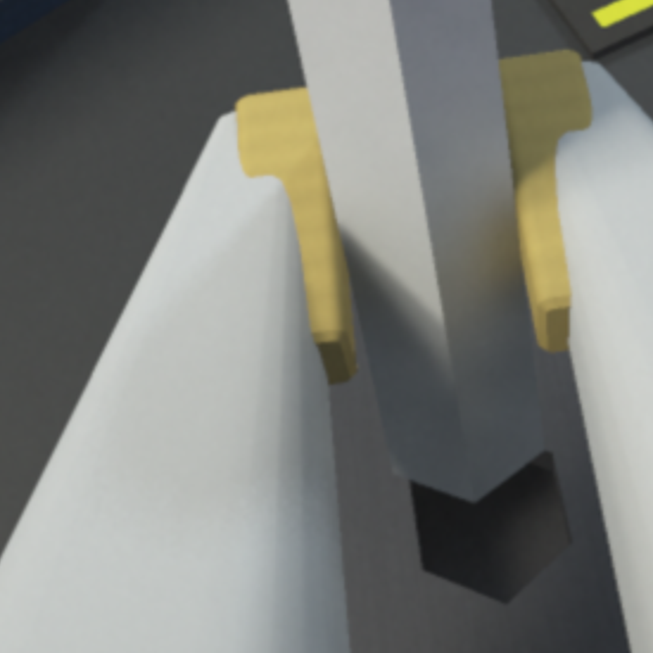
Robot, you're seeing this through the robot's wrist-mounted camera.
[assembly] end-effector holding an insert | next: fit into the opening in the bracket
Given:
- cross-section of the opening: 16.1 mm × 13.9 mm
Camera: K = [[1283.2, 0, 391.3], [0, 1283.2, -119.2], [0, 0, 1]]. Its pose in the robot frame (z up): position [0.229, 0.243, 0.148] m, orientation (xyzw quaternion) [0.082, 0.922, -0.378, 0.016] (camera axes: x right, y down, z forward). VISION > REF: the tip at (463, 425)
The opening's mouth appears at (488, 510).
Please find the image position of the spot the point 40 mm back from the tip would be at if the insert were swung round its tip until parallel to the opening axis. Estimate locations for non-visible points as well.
(428, 161)
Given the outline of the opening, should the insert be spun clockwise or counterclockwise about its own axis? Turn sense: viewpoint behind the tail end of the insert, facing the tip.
counterclockwise
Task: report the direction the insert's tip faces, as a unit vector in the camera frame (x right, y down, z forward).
[0.14, 0.85, 0.52]
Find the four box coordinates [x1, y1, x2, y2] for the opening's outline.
[410, 427, 570, 600]
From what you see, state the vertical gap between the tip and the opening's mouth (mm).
20.7 mm
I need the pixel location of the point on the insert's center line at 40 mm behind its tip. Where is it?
(398, 41)
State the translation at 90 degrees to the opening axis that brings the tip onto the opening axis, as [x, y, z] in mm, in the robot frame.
[-1.3, 0.0, 0.0]
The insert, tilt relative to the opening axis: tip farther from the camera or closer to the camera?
closer
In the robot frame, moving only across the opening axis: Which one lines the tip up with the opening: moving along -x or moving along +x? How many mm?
-x, 1.3 mm
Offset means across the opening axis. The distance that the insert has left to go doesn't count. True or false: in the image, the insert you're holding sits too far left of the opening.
True
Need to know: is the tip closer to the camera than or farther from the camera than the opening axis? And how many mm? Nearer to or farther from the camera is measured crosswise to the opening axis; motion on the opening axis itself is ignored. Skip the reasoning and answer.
closer, 0.1 mm
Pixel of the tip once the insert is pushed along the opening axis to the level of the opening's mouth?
(475, 512)
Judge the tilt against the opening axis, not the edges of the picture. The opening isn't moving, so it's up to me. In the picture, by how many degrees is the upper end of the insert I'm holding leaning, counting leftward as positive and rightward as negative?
2°
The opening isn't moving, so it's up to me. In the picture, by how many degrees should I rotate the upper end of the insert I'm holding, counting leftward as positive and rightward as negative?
-2°
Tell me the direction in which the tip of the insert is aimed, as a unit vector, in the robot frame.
[-0.01, 0.25, -0.97]
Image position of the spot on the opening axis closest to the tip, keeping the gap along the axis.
(479, 422)
